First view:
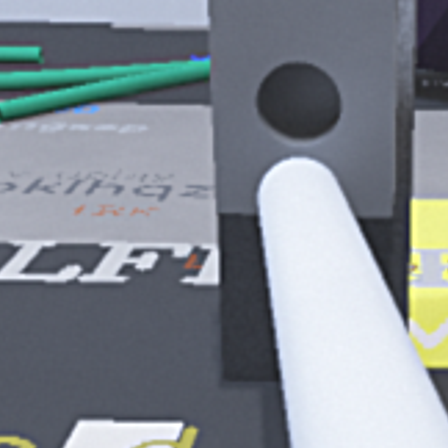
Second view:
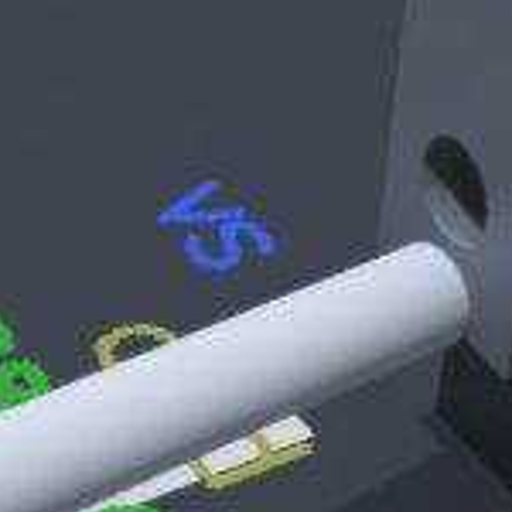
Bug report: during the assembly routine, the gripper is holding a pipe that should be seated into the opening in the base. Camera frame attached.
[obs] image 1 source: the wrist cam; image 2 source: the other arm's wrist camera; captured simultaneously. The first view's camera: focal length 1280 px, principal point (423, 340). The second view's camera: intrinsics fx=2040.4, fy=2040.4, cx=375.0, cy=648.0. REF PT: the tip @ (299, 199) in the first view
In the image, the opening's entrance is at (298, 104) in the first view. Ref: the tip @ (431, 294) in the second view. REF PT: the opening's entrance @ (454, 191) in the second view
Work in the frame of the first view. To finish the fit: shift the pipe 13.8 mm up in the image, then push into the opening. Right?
No. Tilt the pipe's rear end 9.1 degrees left and 4.3 degrees down in the image, pivoting on its tip. Then make that move, and guide it straight in.
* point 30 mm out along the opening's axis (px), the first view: (273, 152)
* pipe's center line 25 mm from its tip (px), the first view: (310, 236)
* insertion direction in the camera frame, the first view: [0.01, -0.37, 0.93]
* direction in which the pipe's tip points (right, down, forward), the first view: [-0.15, -0.29, 0.94]
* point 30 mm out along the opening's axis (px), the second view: (216, 267)
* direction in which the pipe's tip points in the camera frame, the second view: [0.73, -0.40, 0.55]
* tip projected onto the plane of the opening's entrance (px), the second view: (440, 291)
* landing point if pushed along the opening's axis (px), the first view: (300, 197)

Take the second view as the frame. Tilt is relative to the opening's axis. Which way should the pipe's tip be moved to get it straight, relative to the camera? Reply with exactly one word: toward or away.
toward

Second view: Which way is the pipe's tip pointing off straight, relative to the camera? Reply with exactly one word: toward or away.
away

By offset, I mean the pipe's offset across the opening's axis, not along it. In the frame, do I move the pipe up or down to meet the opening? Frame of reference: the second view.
up
